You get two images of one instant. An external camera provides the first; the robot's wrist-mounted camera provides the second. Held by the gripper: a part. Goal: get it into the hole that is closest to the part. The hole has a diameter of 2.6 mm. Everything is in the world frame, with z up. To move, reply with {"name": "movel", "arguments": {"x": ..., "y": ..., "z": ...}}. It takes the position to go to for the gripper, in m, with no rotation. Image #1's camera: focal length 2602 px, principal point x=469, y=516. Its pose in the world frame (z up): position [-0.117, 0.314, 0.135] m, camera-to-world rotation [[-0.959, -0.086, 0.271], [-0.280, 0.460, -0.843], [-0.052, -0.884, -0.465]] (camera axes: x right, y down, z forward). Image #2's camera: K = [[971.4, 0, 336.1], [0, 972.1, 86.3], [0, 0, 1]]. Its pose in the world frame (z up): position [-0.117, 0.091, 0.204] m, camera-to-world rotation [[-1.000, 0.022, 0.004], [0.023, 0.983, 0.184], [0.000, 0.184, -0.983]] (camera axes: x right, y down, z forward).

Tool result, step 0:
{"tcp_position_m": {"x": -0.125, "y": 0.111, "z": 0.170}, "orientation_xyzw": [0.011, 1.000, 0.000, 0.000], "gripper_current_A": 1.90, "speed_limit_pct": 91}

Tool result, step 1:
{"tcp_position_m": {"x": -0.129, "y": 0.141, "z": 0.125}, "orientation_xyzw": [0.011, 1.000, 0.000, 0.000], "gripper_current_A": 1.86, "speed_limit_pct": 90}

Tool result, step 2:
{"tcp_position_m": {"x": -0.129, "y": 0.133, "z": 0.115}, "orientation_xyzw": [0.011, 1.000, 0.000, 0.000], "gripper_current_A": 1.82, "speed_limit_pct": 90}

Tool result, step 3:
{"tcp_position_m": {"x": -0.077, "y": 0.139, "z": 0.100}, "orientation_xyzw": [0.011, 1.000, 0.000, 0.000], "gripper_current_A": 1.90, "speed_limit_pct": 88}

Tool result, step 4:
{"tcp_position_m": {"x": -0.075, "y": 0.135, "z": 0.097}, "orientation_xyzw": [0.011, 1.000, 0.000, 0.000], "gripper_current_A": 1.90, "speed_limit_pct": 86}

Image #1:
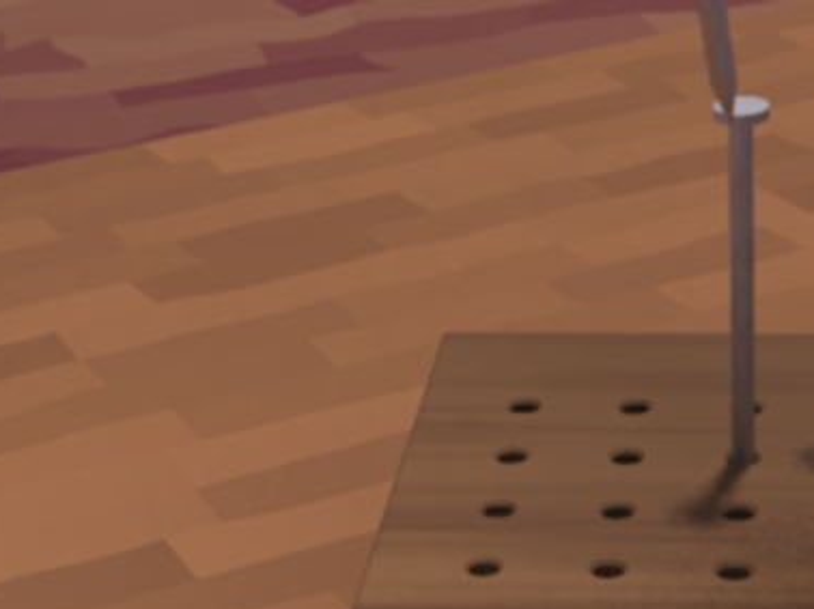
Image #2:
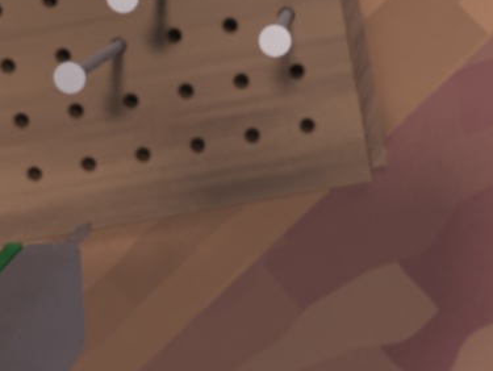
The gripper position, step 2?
{"x": -0.129, "y": 0.133, "z": 0.115}

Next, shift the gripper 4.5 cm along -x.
{"name": "movel", "arguments": {"x": -0.120, "y": 0.135, "z": 0.097}}
